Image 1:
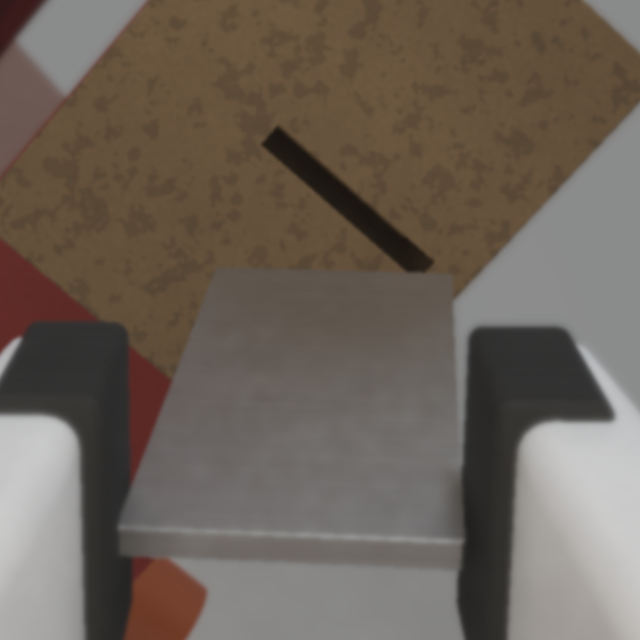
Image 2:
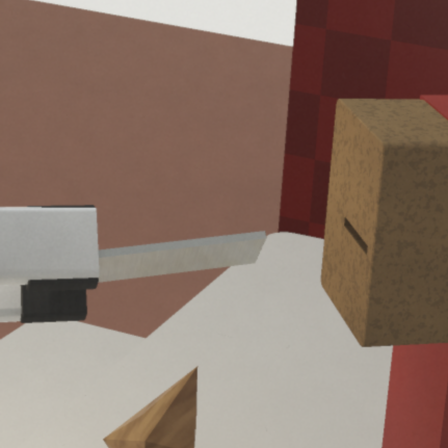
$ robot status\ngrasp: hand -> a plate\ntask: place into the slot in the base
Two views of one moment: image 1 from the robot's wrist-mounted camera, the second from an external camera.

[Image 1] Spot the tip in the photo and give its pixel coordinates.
(333,280)

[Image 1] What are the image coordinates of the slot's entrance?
(348,203)

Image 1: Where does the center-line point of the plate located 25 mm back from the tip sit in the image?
(321,354)

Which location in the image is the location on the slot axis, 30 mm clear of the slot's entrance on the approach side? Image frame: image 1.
(356,253)

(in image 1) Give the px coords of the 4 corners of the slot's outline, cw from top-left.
(278,124), (435,261), (417,281), (260,144)

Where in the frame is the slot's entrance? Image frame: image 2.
(355,235)

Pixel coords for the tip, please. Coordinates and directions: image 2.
(260,247)

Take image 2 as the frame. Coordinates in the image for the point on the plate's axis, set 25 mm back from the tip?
(187,256)

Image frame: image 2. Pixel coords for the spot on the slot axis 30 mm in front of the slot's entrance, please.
(271,237)

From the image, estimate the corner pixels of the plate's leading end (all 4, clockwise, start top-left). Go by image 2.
(265,230), (266,238), (255,263), (254,256)

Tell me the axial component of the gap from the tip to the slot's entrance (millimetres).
34

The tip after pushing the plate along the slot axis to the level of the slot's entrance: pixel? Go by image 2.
(354,244)

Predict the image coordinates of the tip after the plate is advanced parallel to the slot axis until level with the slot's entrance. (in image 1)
(328,222)

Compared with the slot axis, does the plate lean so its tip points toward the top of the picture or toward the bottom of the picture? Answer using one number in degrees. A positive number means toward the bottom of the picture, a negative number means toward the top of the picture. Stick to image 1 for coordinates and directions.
-4.1

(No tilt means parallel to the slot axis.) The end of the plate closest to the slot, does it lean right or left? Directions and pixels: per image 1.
It leans right.

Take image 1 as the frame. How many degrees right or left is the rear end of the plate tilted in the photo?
4.1° left.

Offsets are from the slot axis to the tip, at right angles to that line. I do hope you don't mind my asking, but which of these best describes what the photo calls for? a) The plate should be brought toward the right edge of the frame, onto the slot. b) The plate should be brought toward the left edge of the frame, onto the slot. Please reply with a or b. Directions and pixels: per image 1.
a

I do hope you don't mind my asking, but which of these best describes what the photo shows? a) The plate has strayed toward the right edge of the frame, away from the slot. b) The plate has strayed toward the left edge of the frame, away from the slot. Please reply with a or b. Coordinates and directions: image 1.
b

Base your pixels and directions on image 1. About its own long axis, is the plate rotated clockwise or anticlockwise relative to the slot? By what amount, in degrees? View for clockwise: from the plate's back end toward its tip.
40.8 deg anticlockwise

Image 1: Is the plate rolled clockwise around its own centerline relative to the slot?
No

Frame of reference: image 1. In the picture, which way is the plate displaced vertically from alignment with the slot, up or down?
Down

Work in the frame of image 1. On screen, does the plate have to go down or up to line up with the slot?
Up
